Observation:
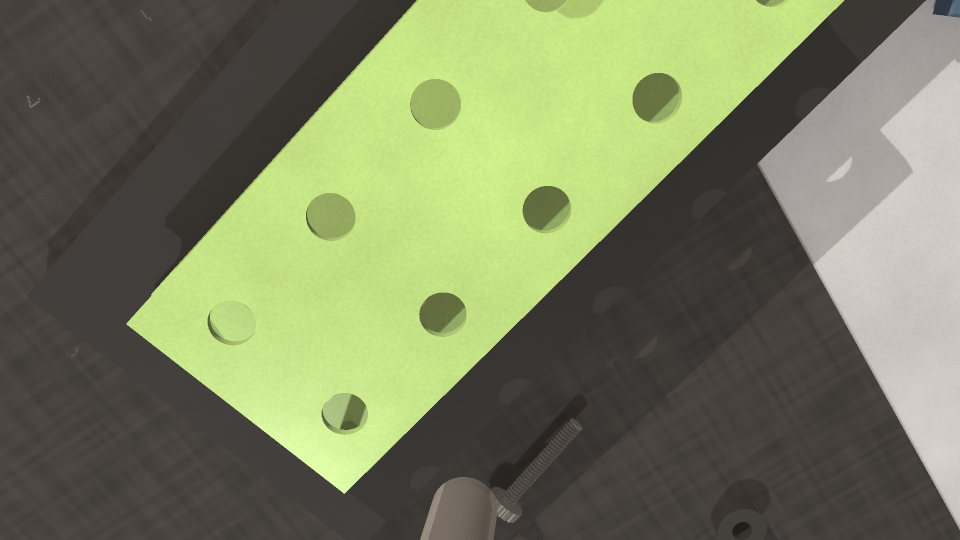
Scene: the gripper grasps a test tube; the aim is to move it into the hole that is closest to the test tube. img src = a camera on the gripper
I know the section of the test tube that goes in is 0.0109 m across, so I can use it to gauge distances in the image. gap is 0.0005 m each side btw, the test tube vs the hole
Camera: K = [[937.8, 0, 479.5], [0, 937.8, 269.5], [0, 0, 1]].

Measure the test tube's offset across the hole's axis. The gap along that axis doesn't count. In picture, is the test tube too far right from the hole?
Yes
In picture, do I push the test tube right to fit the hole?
No
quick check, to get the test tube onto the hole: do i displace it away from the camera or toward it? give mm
toward the camera, 3 mm
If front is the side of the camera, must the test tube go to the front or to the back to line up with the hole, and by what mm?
To the front, 3 mm.
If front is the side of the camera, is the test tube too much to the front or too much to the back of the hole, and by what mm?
Too much to the back, 3 mm.
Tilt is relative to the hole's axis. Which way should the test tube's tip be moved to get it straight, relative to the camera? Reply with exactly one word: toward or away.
toward
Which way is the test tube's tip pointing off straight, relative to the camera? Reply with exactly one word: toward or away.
away
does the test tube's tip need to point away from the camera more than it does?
no
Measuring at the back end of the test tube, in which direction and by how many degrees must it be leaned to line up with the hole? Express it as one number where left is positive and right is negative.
-7.1°
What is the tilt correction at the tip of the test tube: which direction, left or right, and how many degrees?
Left, 7.1°
